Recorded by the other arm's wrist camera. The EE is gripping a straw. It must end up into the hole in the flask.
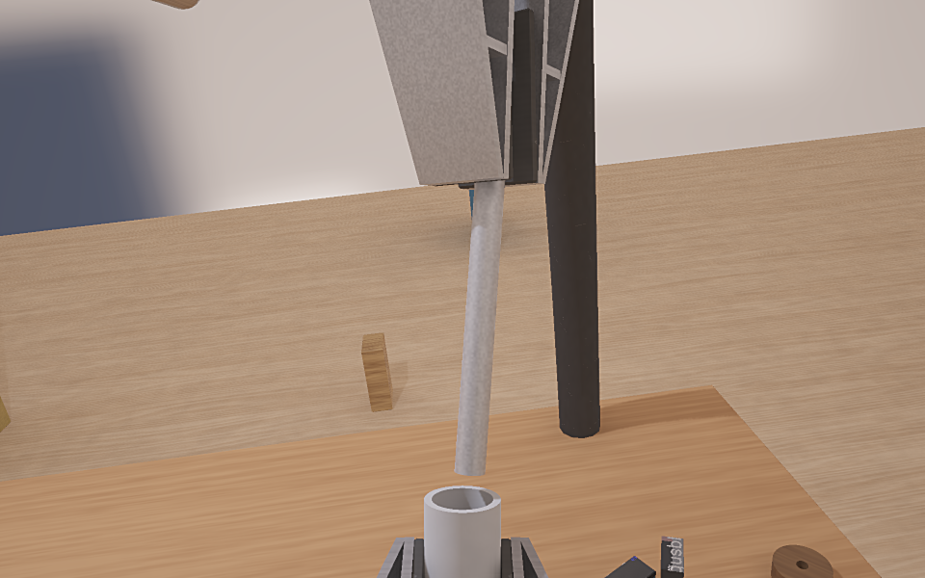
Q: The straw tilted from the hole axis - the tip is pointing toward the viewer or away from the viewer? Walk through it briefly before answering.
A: If it were straight, the straw would be seen about 72° from end-on
It's seen about 78° from end-on
Its tail end leans 78 - 72 = 6° away from the viewer, so its tip points toward the viewer
Answer: Toward
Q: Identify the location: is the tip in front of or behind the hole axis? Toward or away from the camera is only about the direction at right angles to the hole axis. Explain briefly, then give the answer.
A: Tip at [469, 472], hole at [462, 498]
Gap along the axis ≈ 3.9 mm
Pushed straight in, it lands at [469, 493]
Its miss has a component of 4.6 px away from the viewer
Scale that way ≈ 1.98 px/mm
Offset = 4.6 / 1.98 = 2.3 mm
Answer: Behind
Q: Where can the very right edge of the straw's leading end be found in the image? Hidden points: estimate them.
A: [485, 473]
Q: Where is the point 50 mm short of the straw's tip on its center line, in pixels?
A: [489, 195]
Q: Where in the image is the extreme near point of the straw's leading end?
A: [470, 475]
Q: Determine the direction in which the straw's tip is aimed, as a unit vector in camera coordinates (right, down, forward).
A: [-0.07, 1.00, -0.06]
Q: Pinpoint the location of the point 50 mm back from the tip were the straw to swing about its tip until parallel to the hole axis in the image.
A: [469, 190]
